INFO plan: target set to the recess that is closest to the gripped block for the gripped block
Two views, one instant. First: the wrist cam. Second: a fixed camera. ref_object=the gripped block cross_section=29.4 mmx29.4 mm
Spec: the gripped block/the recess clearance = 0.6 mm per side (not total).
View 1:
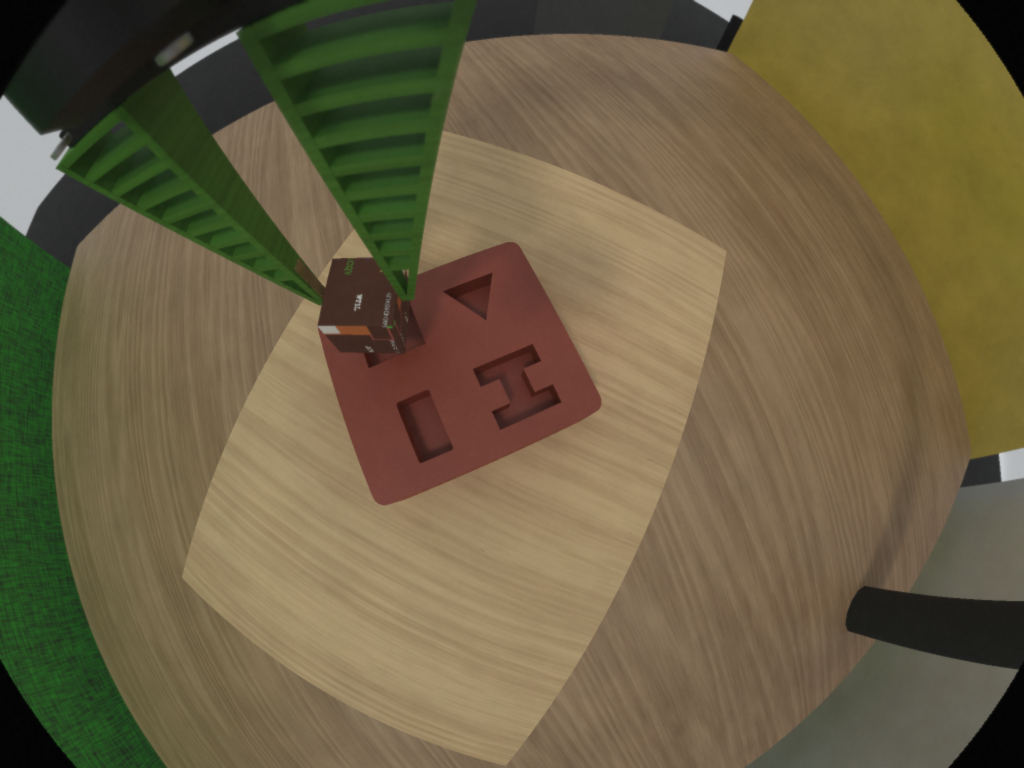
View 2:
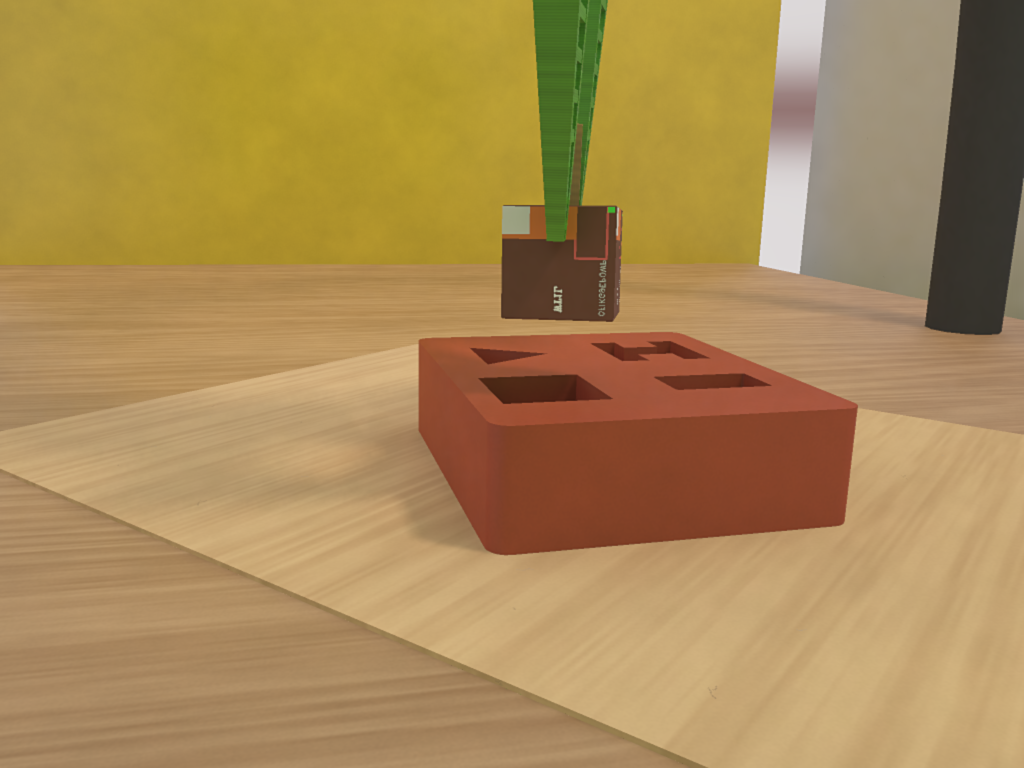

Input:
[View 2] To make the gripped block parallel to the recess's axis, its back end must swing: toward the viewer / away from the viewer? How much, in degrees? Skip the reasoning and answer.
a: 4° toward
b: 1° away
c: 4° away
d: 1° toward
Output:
a
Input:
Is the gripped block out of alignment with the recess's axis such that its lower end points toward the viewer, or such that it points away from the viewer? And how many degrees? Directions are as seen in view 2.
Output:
4° toward
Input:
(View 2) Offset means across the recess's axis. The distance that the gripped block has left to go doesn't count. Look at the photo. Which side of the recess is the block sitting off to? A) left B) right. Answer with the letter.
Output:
B
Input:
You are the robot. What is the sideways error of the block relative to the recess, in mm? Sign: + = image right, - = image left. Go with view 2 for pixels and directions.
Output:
+4.9 mm
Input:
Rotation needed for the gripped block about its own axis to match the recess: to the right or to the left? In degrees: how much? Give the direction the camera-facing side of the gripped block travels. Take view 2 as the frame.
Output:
25° right
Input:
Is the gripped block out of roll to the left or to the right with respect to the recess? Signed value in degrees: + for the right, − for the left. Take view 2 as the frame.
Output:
-25
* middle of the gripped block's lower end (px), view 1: [376, 322]
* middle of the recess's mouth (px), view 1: [387, 329]
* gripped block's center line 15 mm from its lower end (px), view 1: [368, 306]
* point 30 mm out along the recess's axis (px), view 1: [369, 302]
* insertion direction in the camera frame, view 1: [-0.06, 0.25, 0.97]
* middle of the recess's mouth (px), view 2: [542, 388]
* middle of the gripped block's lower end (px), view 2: [562, 315]
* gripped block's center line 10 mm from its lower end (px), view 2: [563, 279]
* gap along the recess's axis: 0.0206 m
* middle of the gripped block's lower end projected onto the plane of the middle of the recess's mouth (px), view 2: [560, 388]
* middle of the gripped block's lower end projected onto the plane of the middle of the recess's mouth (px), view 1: [387, 338]
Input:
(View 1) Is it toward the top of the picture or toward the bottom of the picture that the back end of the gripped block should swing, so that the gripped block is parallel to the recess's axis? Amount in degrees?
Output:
1° down
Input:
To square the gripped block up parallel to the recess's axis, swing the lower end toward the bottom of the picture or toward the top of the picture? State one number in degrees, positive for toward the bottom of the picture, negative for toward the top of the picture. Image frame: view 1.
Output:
-1
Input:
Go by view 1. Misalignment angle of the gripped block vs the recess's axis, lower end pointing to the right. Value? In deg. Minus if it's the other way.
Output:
-4
